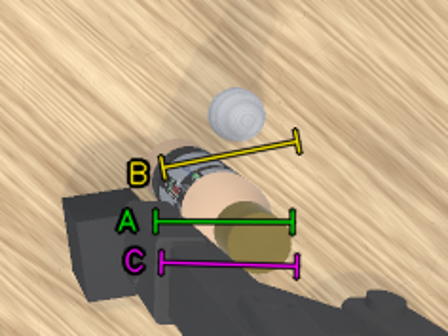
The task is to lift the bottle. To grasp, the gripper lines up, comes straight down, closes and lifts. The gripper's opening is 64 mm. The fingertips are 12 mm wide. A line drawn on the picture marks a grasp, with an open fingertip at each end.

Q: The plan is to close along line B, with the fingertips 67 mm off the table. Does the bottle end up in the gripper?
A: No
